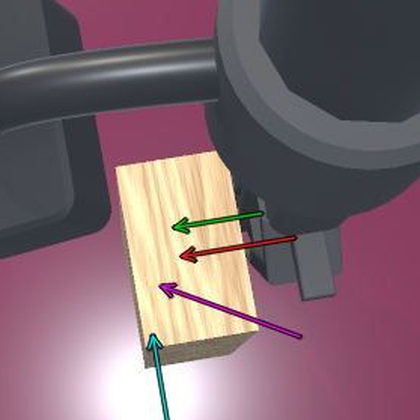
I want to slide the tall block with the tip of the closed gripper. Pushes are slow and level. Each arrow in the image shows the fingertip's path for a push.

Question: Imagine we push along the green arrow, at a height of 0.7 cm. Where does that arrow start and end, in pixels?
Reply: From [261, 213] to [174, 227]

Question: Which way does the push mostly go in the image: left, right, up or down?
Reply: left

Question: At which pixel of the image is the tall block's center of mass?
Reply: [180, 272]

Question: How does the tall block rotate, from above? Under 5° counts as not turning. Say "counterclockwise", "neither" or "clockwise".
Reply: counterclockwise
